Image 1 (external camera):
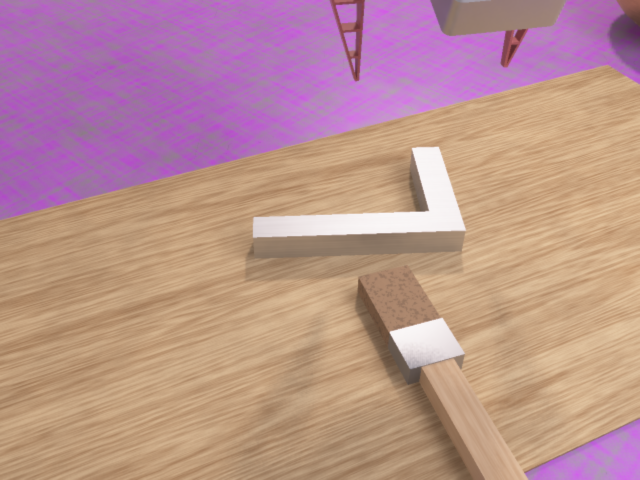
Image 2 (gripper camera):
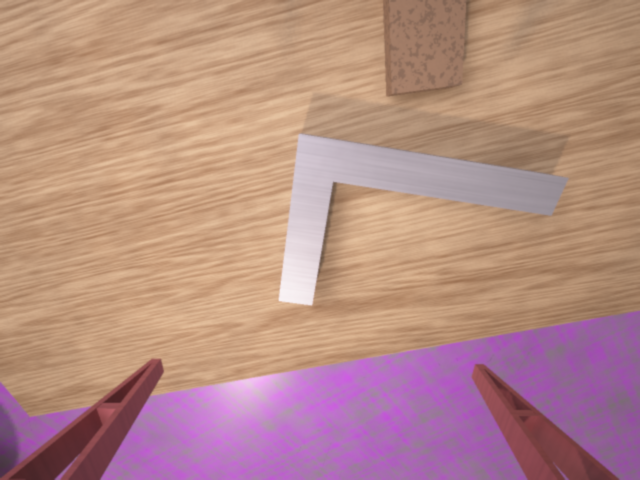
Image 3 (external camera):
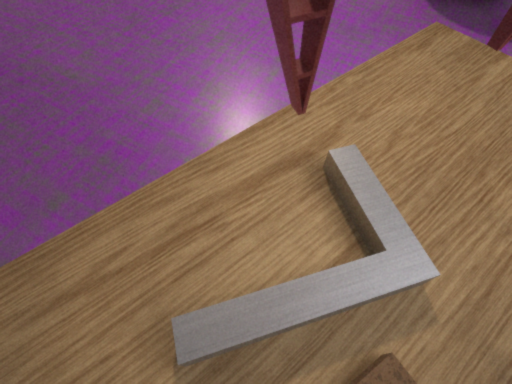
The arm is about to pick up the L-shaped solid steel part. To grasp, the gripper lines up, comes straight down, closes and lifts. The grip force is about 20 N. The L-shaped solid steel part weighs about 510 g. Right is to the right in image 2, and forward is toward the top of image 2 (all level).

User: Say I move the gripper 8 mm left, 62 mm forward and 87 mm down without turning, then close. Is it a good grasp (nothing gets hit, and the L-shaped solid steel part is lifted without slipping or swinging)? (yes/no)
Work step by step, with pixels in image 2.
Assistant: Open fingertips: (212, 131) and (395, 134)
Their height above the table: 4 mm
Way in: clear.
The fingers overlap it by 13 mm from their tips.
They only catch its edge, so the first finger pushes it aside.
Answer: no
